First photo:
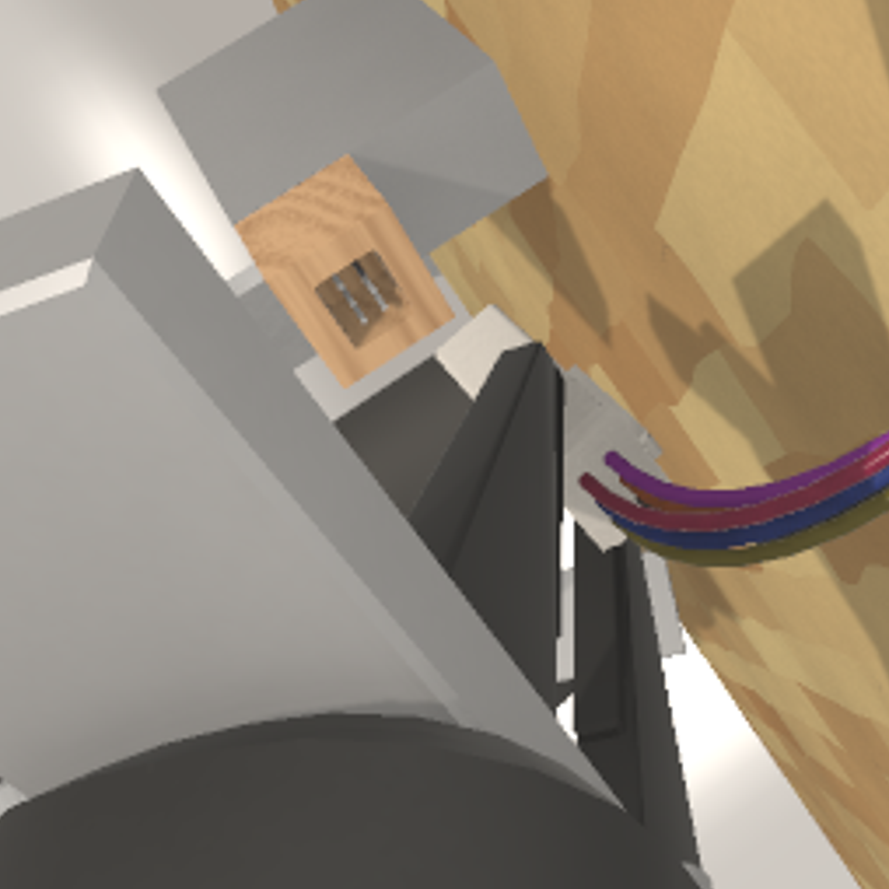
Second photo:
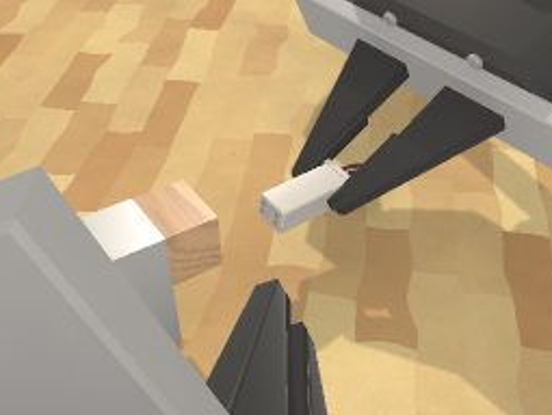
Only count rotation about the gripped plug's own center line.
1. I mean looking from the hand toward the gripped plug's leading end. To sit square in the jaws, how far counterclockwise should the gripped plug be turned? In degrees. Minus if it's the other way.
-7
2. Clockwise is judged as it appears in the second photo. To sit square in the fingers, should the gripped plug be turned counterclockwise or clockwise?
Counterclockwise
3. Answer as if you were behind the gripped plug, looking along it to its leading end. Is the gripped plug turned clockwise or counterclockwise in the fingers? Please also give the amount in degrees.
Counterclockwise, 7°
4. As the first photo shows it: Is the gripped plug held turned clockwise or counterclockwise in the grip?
Counterclockwise
